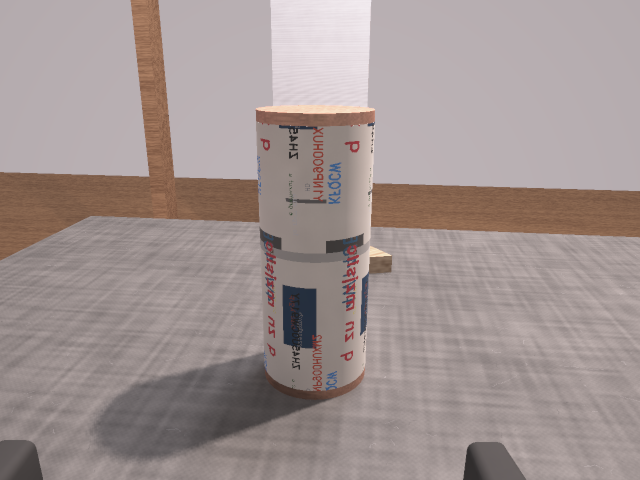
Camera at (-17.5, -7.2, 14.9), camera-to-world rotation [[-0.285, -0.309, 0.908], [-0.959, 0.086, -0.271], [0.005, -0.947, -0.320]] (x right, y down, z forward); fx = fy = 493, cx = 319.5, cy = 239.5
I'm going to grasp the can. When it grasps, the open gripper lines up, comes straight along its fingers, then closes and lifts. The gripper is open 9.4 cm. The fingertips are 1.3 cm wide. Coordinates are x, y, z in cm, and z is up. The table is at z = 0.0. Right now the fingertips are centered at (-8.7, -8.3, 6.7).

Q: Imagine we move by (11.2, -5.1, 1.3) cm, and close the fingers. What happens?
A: It slips out as the fingers close.

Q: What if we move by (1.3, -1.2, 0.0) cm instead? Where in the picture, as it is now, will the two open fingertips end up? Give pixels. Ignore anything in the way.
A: (105, 416) and (478, 418)

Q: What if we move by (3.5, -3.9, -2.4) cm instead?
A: (212, 420) and (504, 422)
